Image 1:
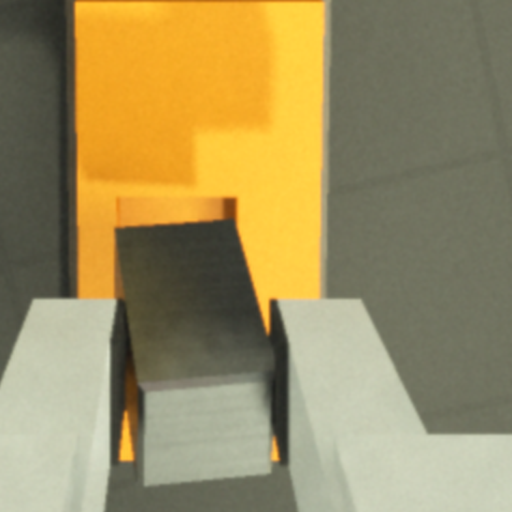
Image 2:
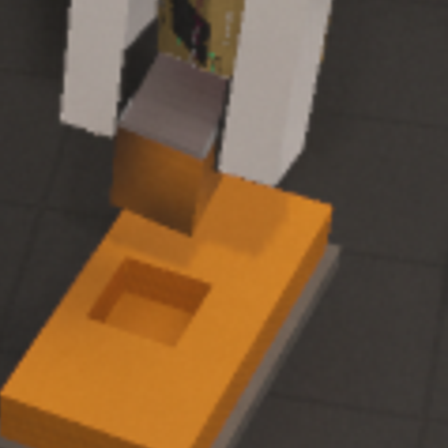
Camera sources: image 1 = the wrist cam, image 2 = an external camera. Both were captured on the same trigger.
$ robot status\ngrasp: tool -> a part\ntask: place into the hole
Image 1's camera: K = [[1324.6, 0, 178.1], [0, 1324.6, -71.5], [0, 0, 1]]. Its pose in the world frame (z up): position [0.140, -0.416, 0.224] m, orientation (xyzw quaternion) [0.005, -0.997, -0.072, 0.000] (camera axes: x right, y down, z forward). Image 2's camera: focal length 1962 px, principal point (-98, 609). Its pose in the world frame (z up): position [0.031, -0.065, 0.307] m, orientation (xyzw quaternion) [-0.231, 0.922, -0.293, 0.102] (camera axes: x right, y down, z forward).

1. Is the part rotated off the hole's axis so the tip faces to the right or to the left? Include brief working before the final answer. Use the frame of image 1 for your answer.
Tip at (172, 267)
30 mm back along its center line: (206, 427)
If it were straight, that would be at (171, 365)
The difference has a component of 35.1 px to the right
At about 8.17 px/mm, that's 35.1 / 8.17 = 4.3 mm
Its back end leans asin(4.3 / 30) = 8° that way, so its tip points to the left
Final answer: Left
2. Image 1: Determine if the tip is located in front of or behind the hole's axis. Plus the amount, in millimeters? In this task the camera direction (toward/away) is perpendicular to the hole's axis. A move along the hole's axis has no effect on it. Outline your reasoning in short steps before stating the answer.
Image 1: tip at (172, 267), hole at (177, 254)
Image 2: tip at (169, 186), hole at (149, 301)
Let g be the gap along the axis, d the offset away from image 1's camera, and s the offset to the right in image 1
s ≈ -0.7 mm
In image 1 it looks 1.8 mm out along the axis: 0.38 g + 0.93 d = 1.8
In image 2 it looks 22.2 mm out along the axis: 0.71 g - 0.66 d - 0.26 s = 22.2
Solving: g = 23.8 mm, d = -7.8 mm
Final answer: 7.8 mm in front
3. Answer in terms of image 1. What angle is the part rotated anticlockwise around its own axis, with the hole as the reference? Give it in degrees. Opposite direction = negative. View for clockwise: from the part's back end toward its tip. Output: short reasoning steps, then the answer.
Across its tip, its midline runs from (118, 271) to (226, 263)
Matched to the hole, that would run from (118, 271) to (226, 263)
So it's rolled about 0°
Final answer: 0
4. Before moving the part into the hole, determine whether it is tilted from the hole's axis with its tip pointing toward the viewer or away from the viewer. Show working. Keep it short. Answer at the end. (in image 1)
If it were straight, the part would be seen about 23° from end-on
It's seen about 41° from end-on
Its back end leans 41 - 23 = 18° away from the viewer, so its tip points toward the viewer
Final answer: Toward
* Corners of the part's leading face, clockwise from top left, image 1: (118, 227), (228, 219), (224, 305), (118, 313)
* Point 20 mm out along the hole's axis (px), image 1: (177, 307)
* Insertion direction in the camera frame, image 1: [0.00, -0.14, 0.99]
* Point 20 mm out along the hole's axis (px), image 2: (154, 227)
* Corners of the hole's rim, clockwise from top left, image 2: (126, 256), (213, 285), (174, 348), (85, 317)
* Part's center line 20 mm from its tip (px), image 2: (176, 133)
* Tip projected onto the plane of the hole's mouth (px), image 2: (162, 275)
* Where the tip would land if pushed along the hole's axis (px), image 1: (173, 208)
